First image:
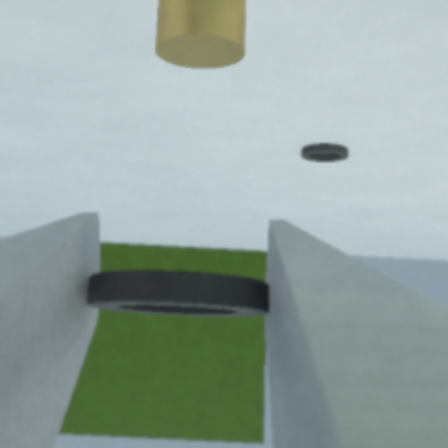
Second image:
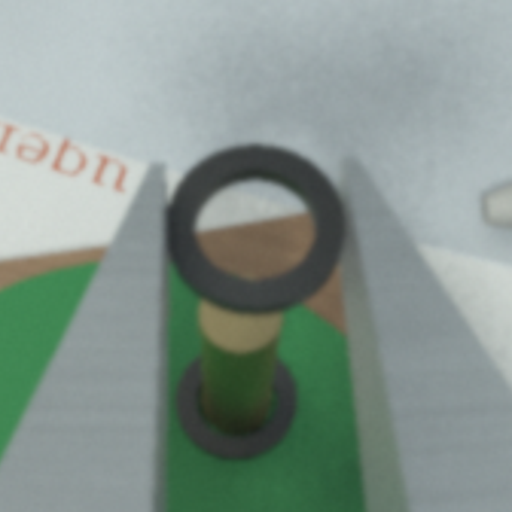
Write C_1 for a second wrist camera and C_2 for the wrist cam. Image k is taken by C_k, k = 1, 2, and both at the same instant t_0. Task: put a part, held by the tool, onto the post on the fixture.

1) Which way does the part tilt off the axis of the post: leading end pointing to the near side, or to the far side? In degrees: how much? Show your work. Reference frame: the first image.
If it were straight, the part would be seen about 84° from end-on
It's seen about 84° from end-on
Its rear end leans 84 - 84 = 0°
Final answer: 0 degrees
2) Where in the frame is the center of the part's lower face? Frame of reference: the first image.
(179, 280)
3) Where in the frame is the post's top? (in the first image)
(199, 52)
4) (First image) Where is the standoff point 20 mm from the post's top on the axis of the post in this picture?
(194, 180)
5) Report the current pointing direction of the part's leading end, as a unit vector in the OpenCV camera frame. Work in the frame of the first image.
[0.04, -0.96, 0.28]
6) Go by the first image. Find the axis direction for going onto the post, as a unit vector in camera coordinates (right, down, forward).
[0.05, -0.96, 0.29]
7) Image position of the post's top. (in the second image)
(241, 312)
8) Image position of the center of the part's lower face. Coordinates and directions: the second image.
(255, 234)
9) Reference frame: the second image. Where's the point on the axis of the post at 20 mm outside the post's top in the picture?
(243, 270)
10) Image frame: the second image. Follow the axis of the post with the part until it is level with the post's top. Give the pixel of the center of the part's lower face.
(249, 313)
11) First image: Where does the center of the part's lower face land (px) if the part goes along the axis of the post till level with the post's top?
(190, 52)
